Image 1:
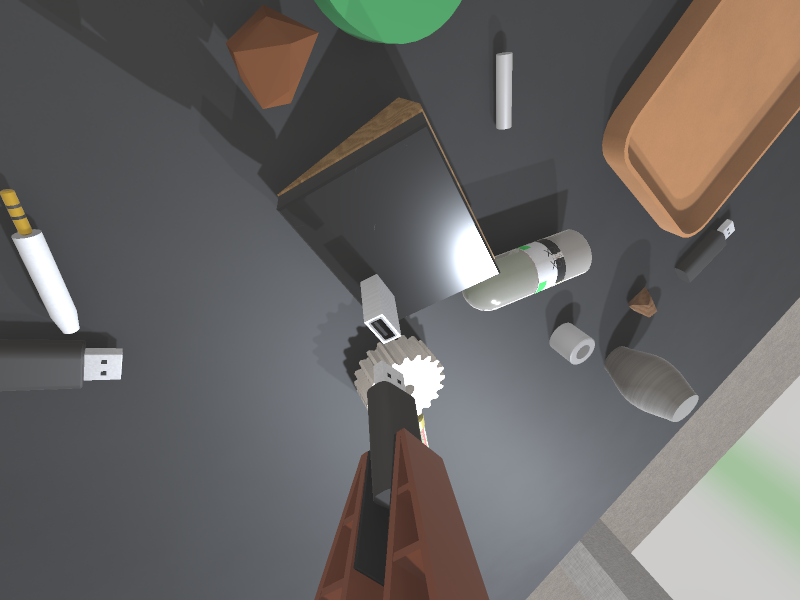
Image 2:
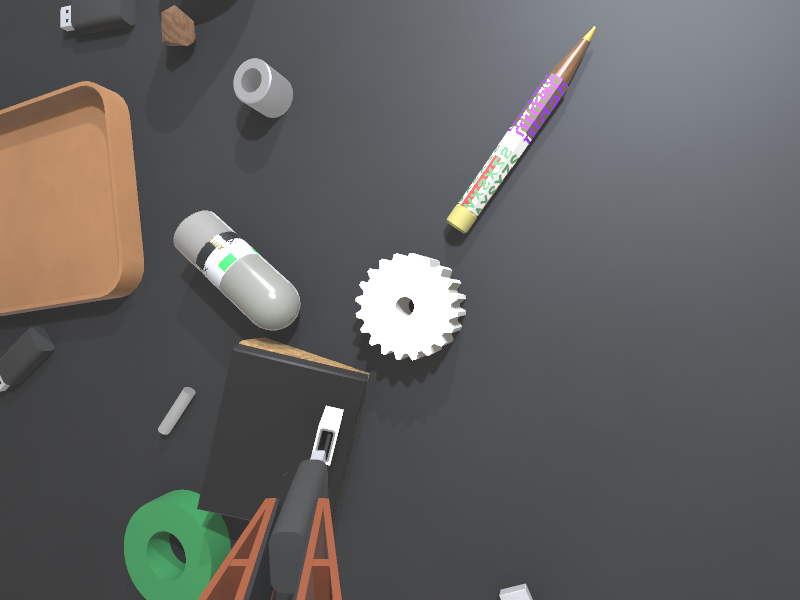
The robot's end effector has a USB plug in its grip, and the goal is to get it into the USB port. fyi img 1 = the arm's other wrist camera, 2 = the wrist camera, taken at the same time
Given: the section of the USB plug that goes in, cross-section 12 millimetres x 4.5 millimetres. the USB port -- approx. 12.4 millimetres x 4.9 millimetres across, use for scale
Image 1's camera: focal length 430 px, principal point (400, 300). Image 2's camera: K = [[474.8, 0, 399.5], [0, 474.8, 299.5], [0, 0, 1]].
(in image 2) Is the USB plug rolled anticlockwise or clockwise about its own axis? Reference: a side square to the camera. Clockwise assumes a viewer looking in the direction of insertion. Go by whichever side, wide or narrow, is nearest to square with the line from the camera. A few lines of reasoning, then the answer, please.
Across its leading end, its midline runs from (313, 465) to (325, 465)
Square to the camera, that would run from (313, 463) to (325, 467)
So it's rolled about 18° anticlockwise
Answer: Anticlockwise
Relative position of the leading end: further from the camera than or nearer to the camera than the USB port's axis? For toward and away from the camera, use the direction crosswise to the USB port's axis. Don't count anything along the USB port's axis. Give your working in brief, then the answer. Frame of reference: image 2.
Image 2: leading end at (319, 465), USB port at (324, 445)
Image 1: leading end at (388, 370), USB port at (383, 329)
Let g be the gap along the axis, d the offset away from image 2's camera, and s the offset to the right in image 2
s ≈ 0.4 mm
In image 2 it looks 7.2 mm out along the axis: 0.4 g + 0.92 d = 7.2
In image 1 it looks 15.3 mm out along the axis: 0.73 g - 0.63 d + 0.25 s = 15.3
Solving: g = 20.1 mm, d = -0.9 mm
Answer: Nearer
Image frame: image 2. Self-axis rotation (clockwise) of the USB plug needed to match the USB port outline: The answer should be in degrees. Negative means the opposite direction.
14
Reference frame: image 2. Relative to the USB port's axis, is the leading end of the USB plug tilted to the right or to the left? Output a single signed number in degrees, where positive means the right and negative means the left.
1
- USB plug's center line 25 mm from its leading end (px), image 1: (394, 427)
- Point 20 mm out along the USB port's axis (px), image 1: (388, 368)
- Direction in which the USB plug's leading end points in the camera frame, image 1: [-0.10, -0.62, 0.78]
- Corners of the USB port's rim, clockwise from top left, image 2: (322, 429), (333, 432), (326, 460), (315, 458)
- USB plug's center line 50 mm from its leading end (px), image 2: (288, 562)
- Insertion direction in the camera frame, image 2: [-0.04, -0.10, 0.99]
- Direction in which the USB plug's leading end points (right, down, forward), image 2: [0.00, -0.17, 0.98]
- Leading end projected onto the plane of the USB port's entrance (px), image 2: (326, 443)
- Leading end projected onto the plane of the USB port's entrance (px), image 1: (383, 331)
